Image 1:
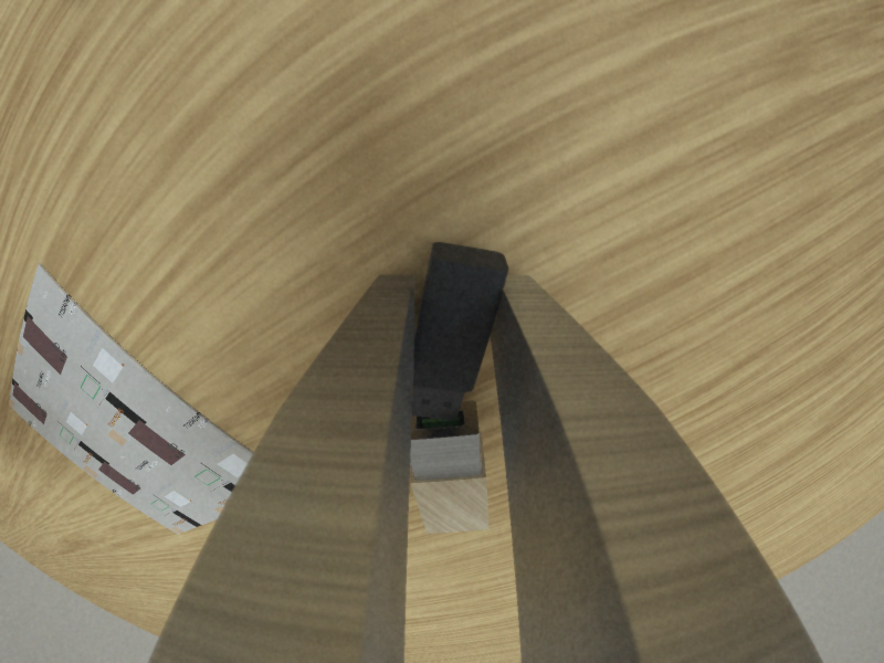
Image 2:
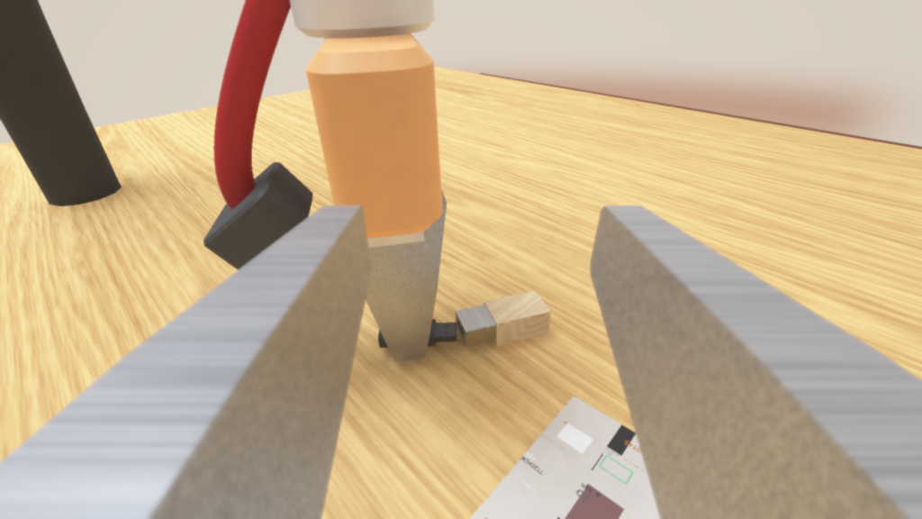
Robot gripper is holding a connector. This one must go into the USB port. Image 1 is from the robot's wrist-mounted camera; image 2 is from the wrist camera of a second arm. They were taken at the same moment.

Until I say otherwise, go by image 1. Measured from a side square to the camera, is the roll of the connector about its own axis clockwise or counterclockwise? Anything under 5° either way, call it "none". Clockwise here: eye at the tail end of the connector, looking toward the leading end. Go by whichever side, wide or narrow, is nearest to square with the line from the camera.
Counterclockwise

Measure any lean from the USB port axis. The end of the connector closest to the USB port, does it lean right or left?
It leans left.

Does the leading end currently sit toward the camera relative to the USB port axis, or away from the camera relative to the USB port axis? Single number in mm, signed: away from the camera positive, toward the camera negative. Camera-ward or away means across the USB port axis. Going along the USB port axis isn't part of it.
0.5

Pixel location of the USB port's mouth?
[440, 420]

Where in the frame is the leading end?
[432, 412]

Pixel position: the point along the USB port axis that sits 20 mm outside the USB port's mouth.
[429, 361]

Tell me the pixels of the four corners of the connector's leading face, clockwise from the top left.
[409, 403], [455, 408], [456, 421], [409, 416]

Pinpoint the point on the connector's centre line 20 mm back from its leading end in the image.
[447, 351]

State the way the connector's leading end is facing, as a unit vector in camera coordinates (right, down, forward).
[-0.17, 0.81, 0.56]

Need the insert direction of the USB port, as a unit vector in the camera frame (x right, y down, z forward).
[0.13, 0.81, 0.57]

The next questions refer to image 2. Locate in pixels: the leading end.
[456, 331]

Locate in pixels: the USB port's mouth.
[460, 328]

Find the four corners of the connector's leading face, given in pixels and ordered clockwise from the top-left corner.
[456, 321], [456, 327], [456, 341], [456, 335]

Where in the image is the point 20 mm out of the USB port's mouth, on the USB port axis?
[427, 336]

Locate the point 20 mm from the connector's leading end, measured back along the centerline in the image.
[421, 332]

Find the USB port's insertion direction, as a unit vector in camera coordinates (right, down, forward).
[0.95, -0.18, 0.24]

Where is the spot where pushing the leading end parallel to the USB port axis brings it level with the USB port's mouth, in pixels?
[461, 330]

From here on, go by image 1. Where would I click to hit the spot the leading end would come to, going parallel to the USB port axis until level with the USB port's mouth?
[434, 419]

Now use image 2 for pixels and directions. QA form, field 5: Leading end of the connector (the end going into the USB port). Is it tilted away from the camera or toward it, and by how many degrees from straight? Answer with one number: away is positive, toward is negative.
-13°

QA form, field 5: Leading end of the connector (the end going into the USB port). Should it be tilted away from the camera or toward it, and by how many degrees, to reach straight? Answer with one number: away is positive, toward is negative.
13°
